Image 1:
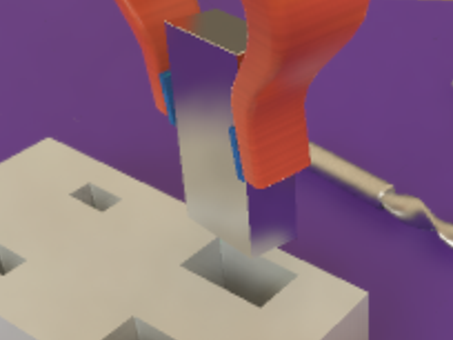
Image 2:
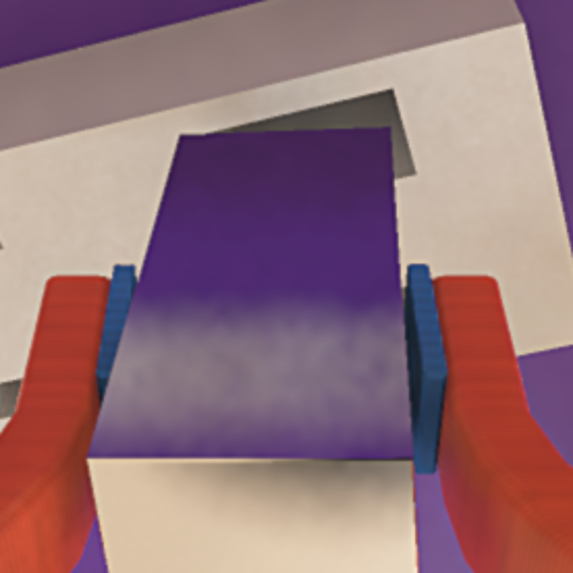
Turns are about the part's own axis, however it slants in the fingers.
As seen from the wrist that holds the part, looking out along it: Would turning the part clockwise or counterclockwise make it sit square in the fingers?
Clockwise
